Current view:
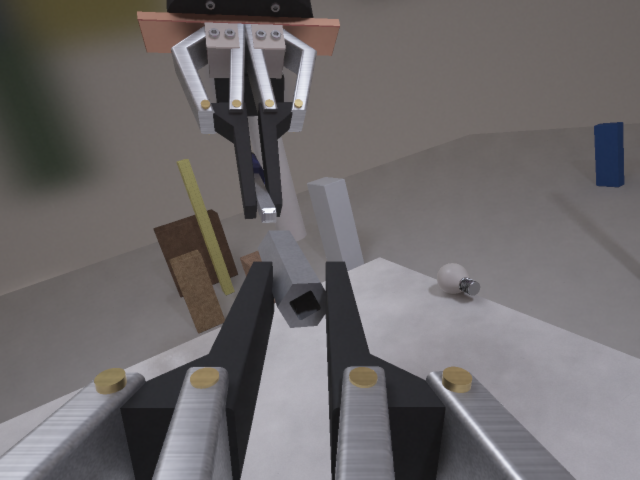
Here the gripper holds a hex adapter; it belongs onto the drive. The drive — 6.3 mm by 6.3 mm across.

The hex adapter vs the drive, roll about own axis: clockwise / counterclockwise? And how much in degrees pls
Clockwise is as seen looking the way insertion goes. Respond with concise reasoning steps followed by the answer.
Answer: Across its leading end, its midline runs from (262, 256) to (293, 238)
Matched to the drive, that would run from (260, 248) to (295, 245)
So it's rolled about 26° counterclockwise
Final answer: 26° counterclockwise

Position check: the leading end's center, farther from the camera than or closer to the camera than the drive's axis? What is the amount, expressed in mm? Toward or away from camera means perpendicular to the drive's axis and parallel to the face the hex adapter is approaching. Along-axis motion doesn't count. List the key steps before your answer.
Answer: Leading end at (278, 247), drive at (269, 216)
Gap along the axis ≈ 27.0 mm
Pushed straight on, it lands at (269, 224)
Its miss has a component of 7.4 px farther from the camera
Scale that way ≈ 2.25 px/mm
Offset = 7.4 / 2.25 = 3.3 mm
Final answer: 3.3 mm farther
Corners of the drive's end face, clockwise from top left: (262, 211), (275, 210), (275, 222), (263, 222)
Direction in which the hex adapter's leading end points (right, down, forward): [-0.26, -0.34, 0.91]
